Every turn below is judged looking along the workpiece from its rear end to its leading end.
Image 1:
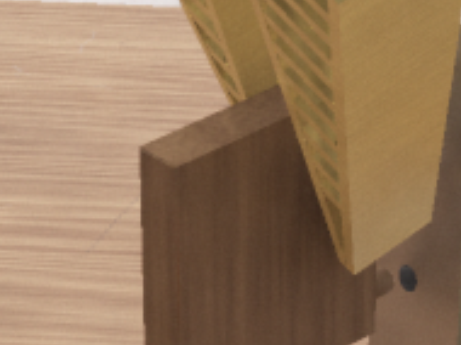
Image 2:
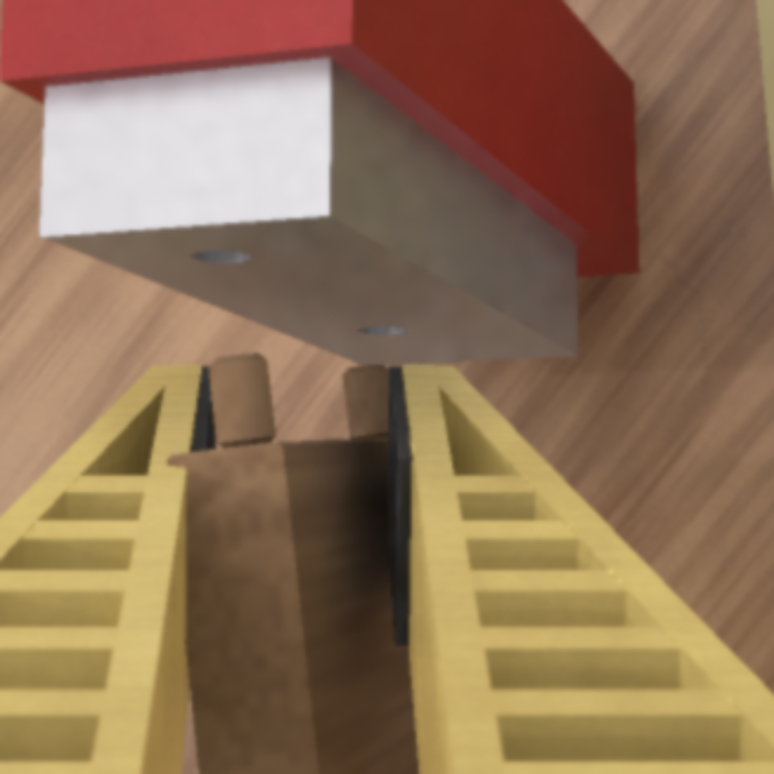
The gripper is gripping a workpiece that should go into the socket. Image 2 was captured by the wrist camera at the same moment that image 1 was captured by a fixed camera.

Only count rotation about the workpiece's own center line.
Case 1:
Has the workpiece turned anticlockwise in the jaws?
Yes

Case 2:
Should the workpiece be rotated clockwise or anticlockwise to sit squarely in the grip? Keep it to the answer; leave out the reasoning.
Clockwise
